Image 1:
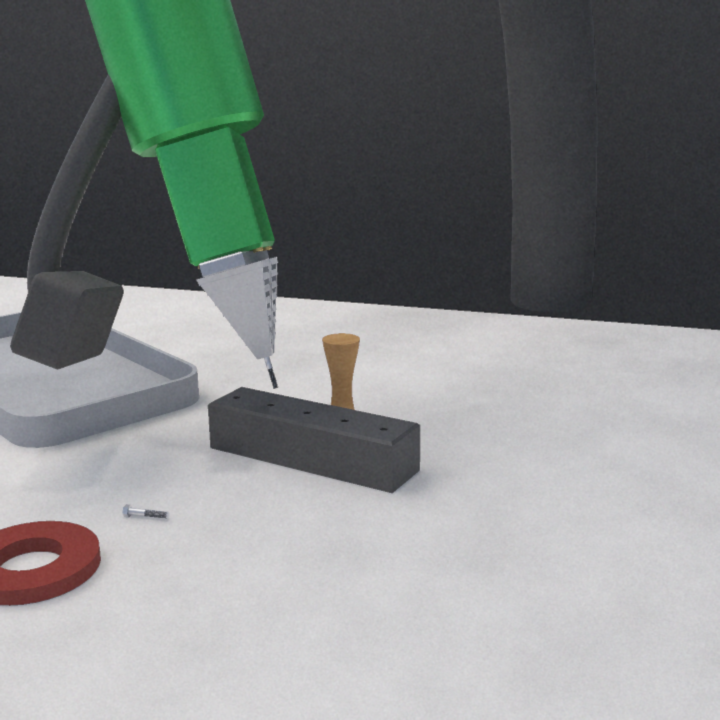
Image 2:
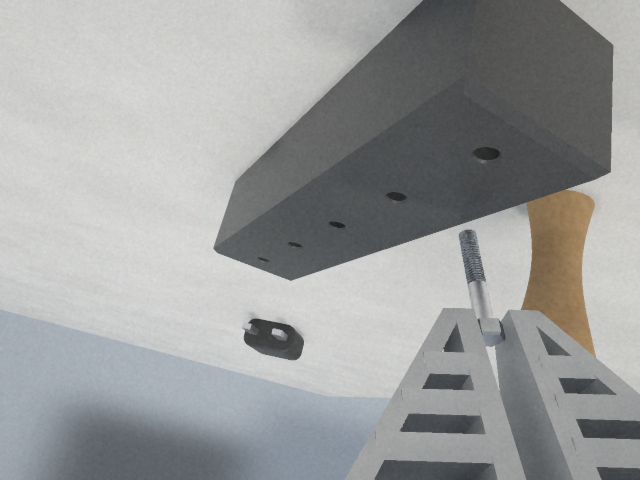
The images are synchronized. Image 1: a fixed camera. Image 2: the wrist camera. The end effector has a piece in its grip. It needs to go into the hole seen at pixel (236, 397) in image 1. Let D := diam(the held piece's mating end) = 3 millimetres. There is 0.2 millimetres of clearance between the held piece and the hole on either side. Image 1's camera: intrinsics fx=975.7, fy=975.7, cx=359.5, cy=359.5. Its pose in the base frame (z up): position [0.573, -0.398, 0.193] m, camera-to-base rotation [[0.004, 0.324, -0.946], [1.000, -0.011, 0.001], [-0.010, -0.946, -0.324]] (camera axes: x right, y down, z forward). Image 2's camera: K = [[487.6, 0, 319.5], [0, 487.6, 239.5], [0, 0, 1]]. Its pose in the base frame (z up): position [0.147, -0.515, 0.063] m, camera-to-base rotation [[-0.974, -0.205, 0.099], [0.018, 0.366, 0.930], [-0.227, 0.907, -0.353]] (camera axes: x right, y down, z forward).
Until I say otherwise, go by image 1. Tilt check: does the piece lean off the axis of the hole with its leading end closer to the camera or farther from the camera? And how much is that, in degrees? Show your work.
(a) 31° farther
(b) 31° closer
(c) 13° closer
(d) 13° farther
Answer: Leading end at x=275, y=388
10 mm back along its center line: x=270, y=368
If it were straight, that would be at x=275, y=368
The difference has a component of 1.5 px farther from the camera
At about 0.69 px/mm, that's 1.5 / 0.69 = 2.2 mm
Its tail end leans asin(2.2 / 10) = 13° that way, so its leading end points closer to the camera
Answer: c
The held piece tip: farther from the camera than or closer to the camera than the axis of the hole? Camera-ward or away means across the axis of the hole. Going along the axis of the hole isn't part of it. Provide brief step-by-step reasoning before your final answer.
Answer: Image 1: leading end at x=275, y=388, hole at x=236, y=397
Image 2: leading end at x=467, y=234, hole at x=486, y=155
Let g be the gap along the axis, d the offset away from image 1's camera, and s the offset to the right in image 1
s ≈ 19.2 mm
In image 1 it looks 3.2 mm out along the axis: 0.93 g + 0.36 d - 0.01 s = 3.2
In image 2 it looks -1.5 mm across the axis (right is positive): 0.99 d - 0.11 s = -1.5
Solving: g = 3.4 mm, d = 0.6 mm
Answer: farther
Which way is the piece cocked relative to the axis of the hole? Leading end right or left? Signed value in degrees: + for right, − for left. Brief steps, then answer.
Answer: Leading end at x=275, y=388
10 mm back along its center line: x=270, y=368
If it were straight, that would be at x=275, y=368
The difference has a component of 5.1 px left
At about 2.08 px/mm, that's 5.1 / 2.08 = 2.5 mm
Its tail end leans asin(2.5 / 10) = 14° that way, so its leading end points right
Answer: 14
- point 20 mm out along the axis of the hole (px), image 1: x=234, y=358
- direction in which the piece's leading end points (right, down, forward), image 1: [0.28, 0.95, 0.12]
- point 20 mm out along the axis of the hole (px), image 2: x=469, y=293
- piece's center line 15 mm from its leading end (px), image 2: x=482, y=312
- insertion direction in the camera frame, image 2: [0.23, -0.91, 0.35]
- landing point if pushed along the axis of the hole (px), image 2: x=469, y=216
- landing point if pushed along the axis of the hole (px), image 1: x=276, y=394
